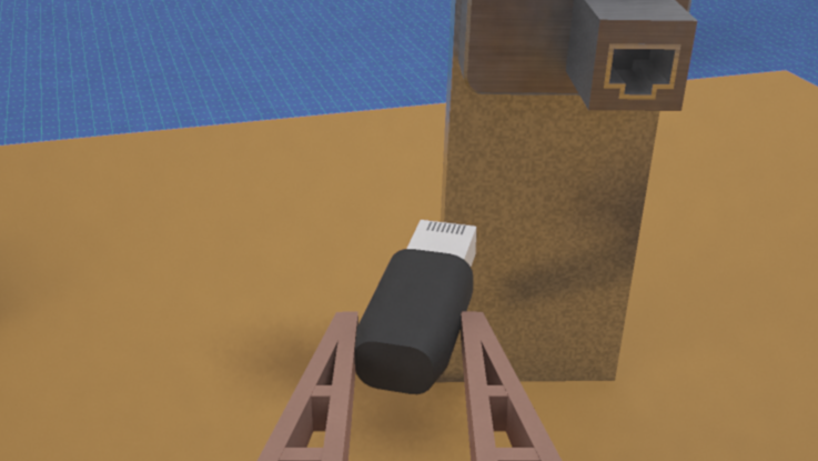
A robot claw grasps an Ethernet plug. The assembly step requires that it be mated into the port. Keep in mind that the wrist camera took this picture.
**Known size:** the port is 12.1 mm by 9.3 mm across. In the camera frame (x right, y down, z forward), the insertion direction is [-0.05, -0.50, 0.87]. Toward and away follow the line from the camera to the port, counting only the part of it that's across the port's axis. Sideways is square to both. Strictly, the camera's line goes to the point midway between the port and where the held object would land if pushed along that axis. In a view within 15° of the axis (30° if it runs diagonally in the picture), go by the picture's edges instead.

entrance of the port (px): (641, 66)
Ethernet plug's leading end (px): (448, 236)
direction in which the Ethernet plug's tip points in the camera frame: [0.25, -0.53, 0.81]
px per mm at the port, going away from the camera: 4.8
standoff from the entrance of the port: 4.6 mm
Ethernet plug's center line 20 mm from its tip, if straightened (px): (457, 287)
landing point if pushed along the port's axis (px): (446, 225)
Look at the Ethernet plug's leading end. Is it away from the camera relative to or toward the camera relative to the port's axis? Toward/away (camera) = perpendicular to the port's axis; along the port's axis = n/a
away
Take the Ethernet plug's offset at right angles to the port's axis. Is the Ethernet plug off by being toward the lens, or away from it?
Away from the lens, 15.4 mm.
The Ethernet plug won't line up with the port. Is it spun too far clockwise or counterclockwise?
It's spun 2.1° too far counterclockwise.
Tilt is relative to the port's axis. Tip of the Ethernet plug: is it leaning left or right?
Right.
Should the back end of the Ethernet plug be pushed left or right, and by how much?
Right, 17.2°
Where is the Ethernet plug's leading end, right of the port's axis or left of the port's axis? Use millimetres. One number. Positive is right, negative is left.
-48.1
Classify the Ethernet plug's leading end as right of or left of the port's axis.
left
